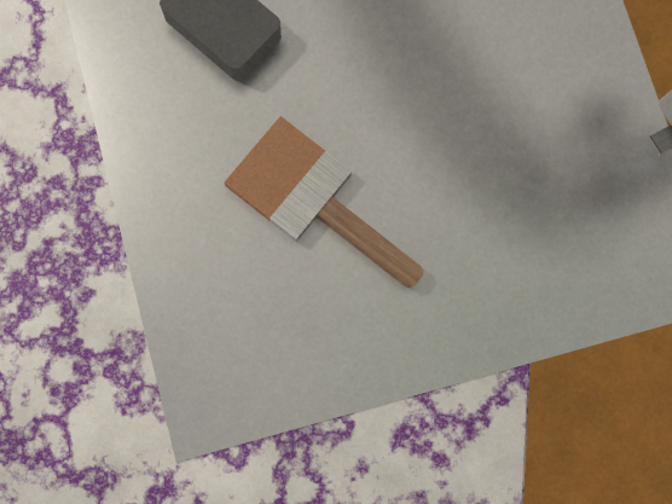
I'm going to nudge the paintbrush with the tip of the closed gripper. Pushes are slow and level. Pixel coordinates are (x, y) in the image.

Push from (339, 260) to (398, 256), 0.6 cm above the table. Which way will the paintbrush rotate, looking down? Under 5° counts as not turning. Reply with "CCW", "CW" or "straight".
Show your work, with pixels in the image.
In the image, it goes mostly right.
The center of mass is at (314, 198).
The push's line passes below the center of mass.
Pushing right, below the center of mass, turns it counterclockwise.
Answer: CCW
